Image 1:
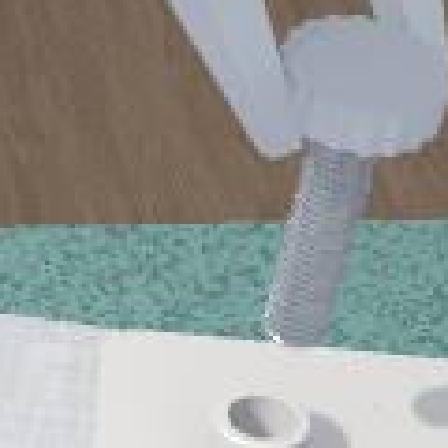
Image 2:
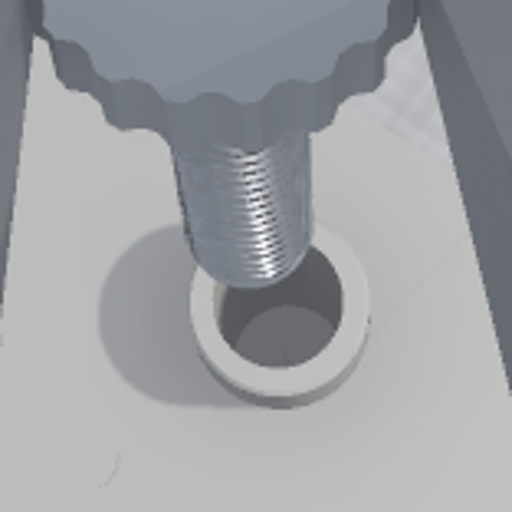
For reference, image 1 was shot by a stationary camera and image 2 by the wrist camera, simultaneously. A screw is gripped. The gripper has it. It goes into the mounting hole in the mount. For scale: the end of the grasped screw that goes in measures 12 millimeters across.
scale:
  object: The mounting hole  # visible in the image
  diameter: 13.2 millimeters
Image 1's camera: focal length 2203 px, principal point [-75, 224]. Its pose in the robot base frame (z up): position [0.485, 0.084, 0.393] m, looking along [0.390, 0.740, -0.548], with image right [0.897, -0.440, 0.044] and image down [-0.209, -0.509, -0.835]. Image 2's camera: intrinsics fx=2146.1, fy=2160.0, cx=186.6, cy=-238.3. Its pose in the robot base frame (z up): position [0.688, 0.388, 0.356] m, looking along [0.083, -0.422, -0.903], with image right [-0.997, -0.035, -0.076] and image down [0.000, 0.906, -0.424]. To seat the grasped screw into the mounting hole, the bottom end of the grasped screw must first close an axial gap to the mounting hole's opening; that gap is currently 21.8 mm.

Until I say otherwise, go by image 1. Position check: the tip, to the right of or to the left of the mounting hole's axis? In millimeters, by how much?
Right, 3 mm

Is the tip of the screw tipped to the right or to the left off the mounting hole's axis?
Left

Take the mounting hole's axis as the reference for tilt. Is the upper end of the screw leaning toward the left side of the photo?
No

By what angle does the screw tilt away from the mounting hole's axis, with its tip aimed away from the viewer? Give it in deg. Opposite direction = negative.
6

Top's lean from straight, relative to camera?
6° toward the camera.

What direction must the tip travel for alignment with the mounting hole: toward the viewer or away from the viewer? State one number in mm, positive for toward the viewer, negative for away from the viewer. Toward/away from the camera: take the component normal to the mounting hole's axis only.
0

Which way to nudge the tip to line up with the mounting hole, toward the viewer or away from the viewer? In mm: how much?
0 mm
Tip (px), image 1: [293, 328]
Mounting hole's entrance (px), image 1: [262, 417]
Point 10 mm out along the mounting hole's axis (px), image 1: [269, 375]
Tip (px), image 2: [248, 229]
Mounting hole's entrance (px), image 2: [277, 301]
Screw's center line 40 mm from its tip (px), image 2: [230, 38]
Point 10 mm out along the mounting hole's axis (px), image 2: [273, 280]
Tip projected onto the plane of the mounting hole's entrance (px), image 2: [259, 278]
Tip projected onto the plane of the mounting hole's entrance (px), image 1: [277, 421]
